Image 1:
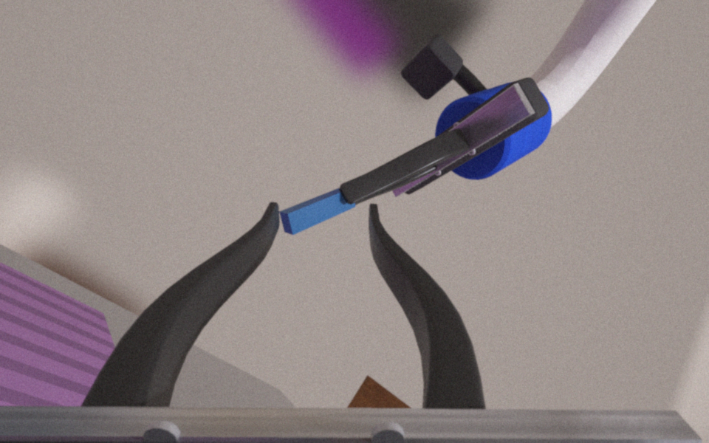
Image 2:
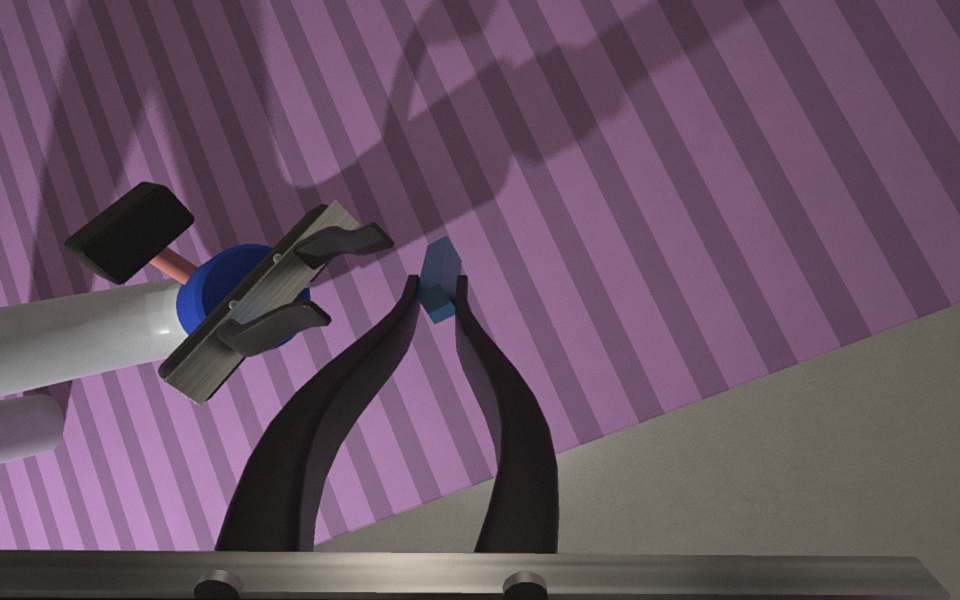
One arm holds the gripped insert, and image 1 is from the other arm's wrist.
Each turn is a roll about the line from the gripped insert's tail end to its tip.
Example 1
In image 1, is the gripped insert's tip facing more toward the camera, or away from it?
toward
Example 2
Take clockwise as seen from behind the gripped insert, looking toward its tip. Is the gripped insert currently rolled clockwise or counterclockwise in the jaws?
counterclockwise
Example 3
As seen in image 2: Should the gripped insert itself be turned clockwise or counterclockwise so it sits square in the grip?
clockwise
